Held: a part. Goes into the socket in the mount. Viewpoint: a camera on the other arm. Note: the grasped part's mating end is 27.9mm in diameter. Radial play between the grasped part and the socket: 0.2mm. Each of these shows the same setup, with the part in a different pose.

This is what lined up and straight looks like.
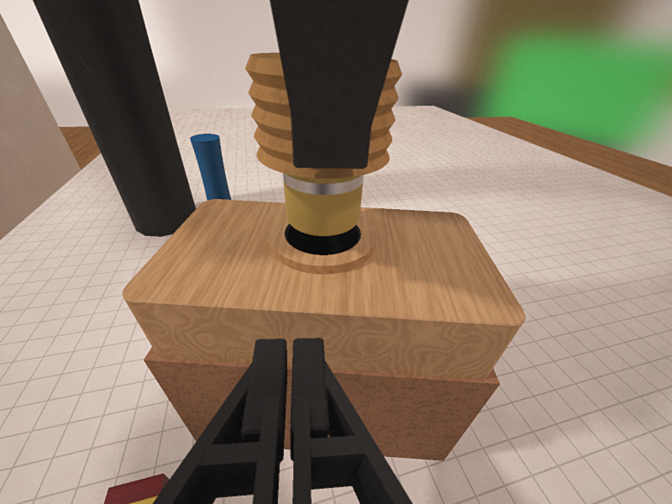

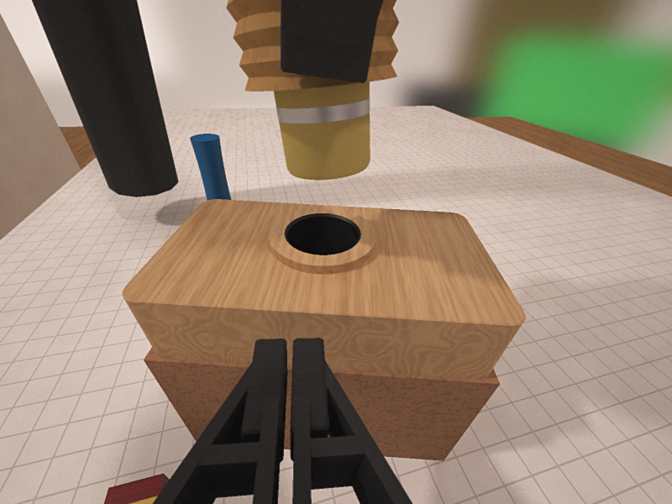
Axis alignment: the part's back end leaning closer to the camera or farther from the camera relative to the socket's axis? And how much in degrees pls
Farther, 4°
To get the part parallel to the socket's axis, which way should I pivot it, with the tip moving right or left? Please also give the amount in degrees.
Left, 6°

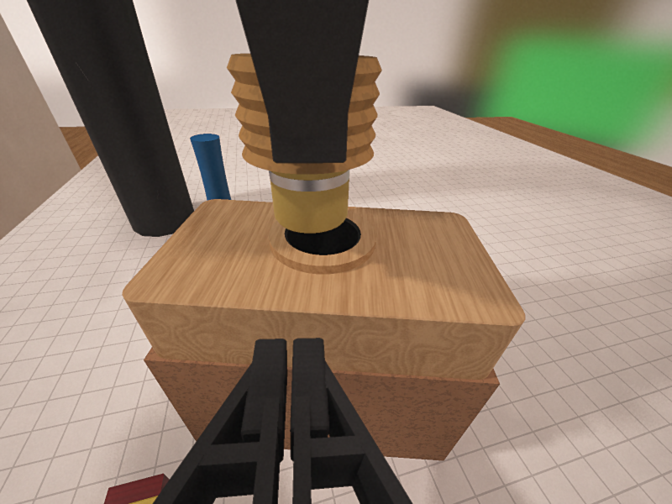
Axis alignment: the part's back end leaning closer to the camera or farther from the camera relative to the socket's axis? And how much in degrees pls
Farther, 1°
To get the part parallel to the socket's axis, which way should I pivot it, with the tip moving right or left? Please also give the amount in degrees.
Left, 1°

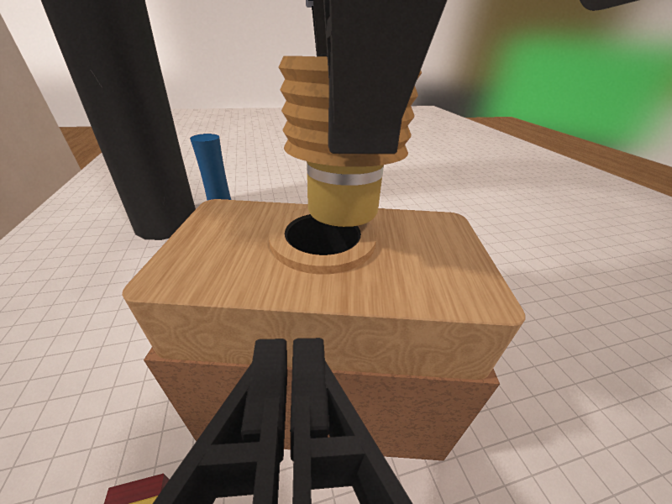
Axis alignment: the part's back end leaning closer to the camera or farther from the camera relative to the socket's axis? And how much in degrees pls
Farther, 3°
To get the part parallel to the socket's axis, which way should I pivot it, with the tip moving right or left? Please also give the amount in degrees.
0°

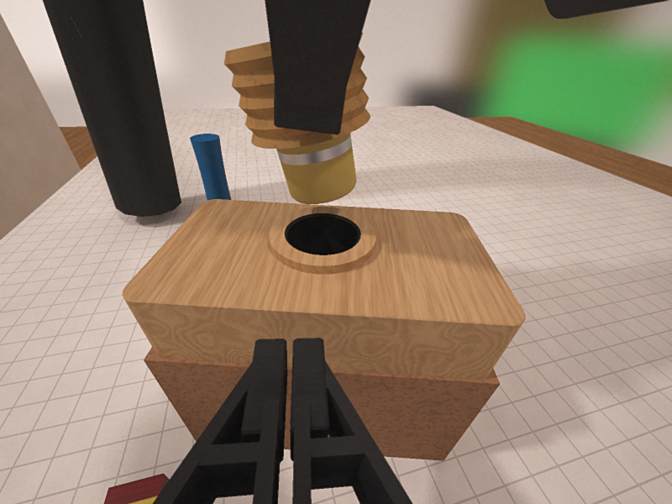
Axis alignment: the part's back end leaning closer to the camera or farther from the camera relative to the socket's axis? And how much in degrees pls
Closer, 1°
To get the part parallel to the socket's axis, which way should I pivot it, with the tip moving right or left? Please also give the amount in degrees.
Left, 12°

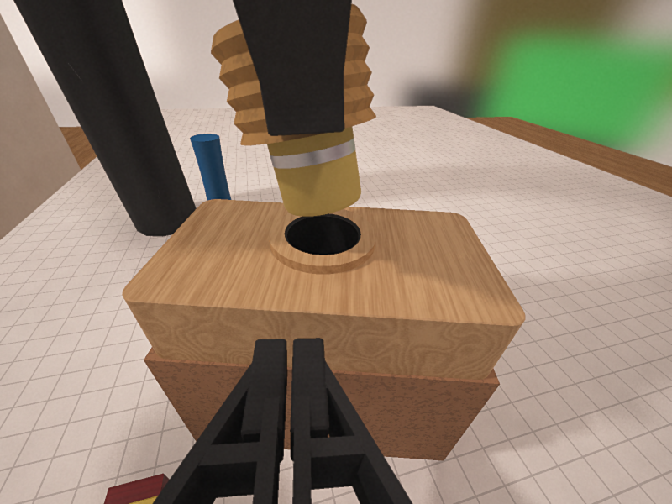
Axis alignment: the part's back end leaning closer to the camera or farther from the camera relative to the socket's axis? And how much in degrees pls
Farther, 8°
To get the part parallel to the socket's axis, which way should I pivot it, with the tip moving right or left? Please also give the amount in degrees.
Left, 12°

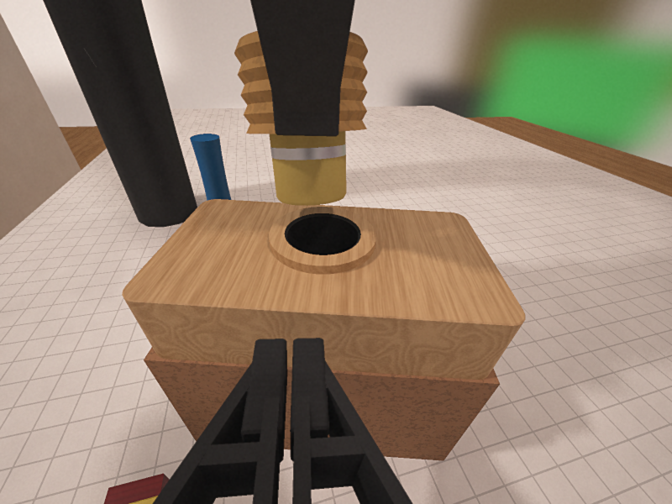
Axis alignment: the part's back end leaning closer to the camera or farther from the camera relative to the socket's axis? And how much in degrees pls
Farther, 13°
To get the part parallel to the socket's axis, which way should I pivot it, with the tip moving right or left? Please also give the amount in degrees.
Left, 3°
